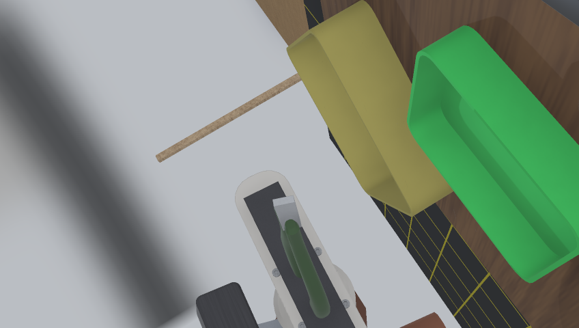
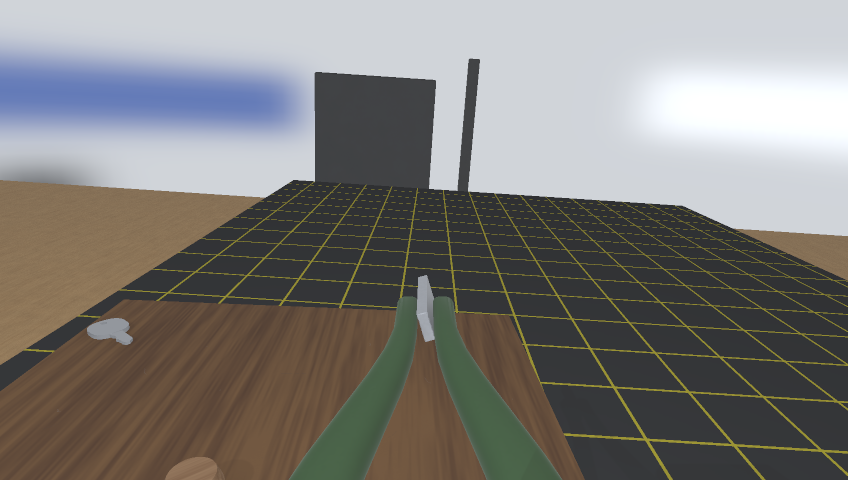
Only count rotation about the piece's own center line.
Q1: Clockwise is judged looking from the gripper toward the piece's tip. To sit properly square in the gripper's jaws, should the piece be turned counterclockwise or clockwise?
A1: Clockwise
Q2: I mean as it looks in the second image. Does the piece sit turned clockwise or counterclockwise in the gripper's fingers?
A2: Counterclockwise
